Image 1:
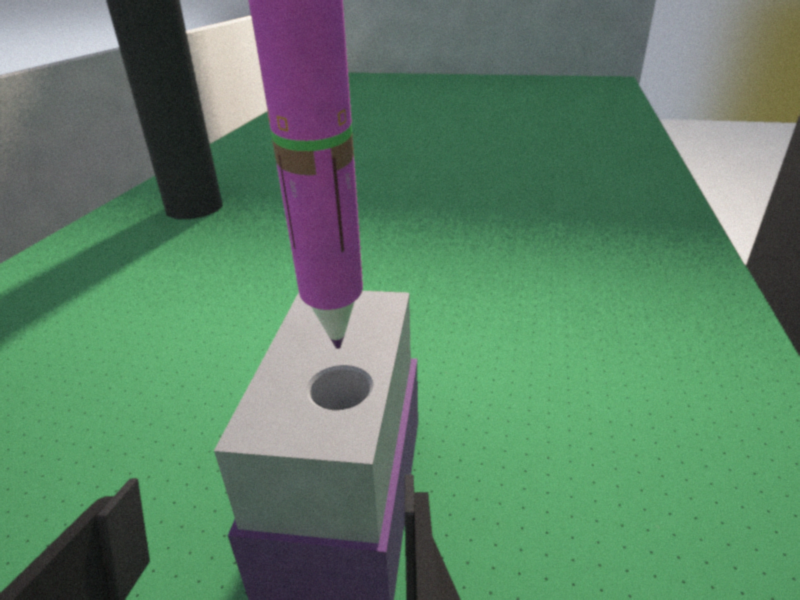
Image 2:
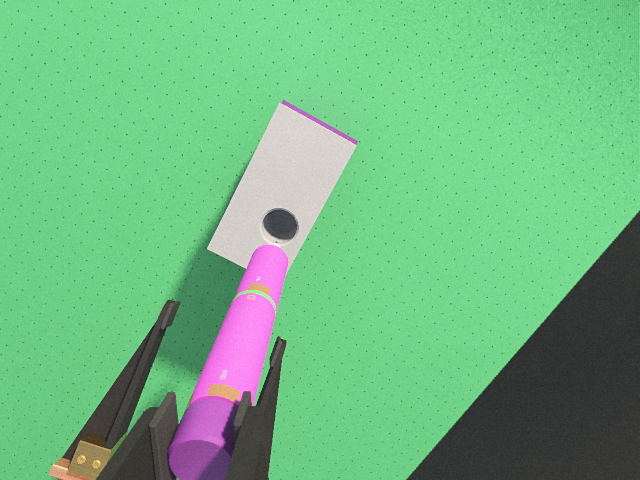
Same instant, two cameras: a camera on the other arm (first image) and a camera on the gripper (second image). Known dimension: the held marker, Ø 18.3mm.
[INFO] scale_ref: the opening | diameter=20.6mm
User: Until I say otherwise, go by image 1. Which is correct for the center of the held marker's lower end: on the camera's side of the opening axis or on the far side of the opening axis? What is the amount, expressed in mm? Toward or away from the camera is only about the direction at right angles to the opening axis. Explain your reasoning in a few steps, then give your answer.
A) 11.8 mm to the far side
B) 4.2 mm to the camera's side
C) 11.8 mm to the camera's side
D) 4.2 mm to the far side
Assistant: Image 1: leading end at (338, 347), opening at (339, 386)
Image 2: leading end at (276, 242), opening at (279, 227)
Let g be the gap along the axis, d the offset away from image 1's camera, and s the offset to the right in image 1
s ≈ 0.9 mm
In image 1 it looks 12.3 mm out along the axis: 0.75 g + 0.66 d = 12.3
In image 2 it looks 8.4 mm out along the axis: 0.23 g - 0.95 d - 0.21 s = 8.4
Solving: g = 20.1 mm, d = -4.2 mm
=> B
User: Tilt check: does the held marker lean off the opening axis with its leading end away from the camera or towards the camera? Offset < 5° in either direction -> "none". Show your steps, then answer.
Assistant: Leading end at (338, 347)
50 mm back along its center line: (321, 210)
If it were straight, that would be at (321, 197)
The difference has a component of 10.8 px towards the camera
At about 1.48 px/mm, that's 10.8 / 1.48 = 7.3 mm
Its back end leans asin(7.3 / 50) = 8° that way, so its leading end points away from the camera
=> Away
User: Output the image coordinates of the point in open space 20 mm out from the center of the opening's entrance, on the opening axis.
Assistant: (334, 339)
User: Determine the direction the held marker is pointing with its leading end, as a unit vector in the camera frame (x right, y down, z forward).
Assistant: [0.01, 0.75, 0.66]
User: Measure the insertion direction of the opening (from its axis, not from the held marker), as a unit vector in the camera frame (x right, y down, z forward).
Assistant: [0.03, 0.84, 0.54]
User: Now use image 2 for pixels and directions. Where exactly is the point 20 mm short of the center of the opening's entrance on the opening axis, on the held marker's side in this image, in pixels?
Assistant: (275, 235)
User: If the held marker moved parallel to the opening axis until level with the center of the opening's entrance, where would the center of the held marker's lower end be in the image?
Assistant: (279, 234)
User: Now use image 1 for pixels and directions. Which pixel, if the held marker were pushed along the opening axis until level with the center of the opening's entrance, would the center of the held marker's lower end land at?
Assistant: (343, 394)
